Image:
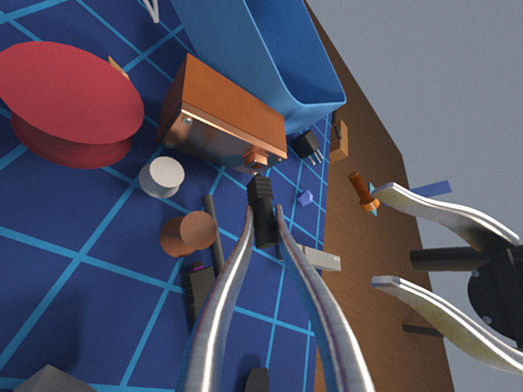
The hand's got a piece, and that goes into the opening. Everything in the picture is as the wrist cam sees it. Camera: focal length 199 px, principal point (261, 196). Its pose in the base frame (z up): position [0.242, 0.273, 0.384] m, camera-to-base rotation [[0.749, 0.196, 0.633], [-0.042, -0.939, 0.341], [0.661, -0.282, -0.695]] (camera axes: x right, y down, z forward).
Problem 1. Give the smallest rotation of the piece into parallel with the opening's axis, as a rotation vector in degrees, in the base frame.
[7, 0, -1]

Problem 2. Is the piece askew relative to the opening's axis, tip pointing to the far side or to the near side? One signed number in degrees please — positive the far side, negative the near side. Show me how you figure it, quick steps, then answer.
If it were straight, the piece would be seen about 64° from end-on
It's seen about 60° from end-on
Its back end leans 64 - 60 = 4° to the near side, so its tip points to the far side
=> +4

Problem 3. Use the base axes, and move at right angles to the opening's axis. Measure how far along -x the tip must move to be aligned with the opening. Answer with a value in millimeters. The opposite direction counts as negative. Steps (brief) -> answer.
Move right ≈ -0.6 mm, along [0.75, 0.00, 0.66]
Move to the far side ≈ 2.6 mm, along [0.66, 0.00, -0.75]
x: -0.6 × 0.75 + 2.6 × 0.66 = 1.3 mm
=> -1.3

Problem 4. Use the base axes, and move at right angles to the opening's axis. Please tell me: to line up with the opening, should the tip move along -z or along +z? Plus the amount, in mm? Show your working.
Move right ≈ -0.6 mm, along [0.75, 0.00, 0.66]
Move to the far side ≈ 2.6 mm, along [0.66, 0.00, -0.75]
z: -0.6 × 0.66 + 2.6 × -0.75 = -2.3 mm
=> -z, 2.3 mm

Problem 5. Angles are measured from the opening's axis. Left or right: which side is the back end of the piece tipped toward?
Right

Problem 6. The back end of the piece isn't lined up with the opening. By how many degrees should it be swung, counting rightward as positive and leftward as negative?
-5°

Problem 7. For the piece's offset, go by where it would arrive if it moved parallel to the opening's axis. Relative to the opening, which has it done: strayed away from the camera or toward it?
toward

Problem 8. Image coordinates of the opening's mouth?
(255, 166)

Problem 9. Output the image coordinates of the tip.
(256, 175)

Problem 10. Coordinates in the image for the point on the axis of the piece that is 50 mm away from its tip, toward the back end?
(265, 238)

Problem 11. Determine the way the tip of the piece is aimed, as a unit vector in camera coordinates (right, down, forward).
[-0.13, -0.90, 0.41]

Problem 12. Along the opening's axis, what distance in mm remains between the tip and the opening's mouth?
9.2 mm

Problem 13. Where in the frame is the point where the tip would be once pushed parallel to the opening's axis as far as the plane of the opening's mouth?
(256, 164)
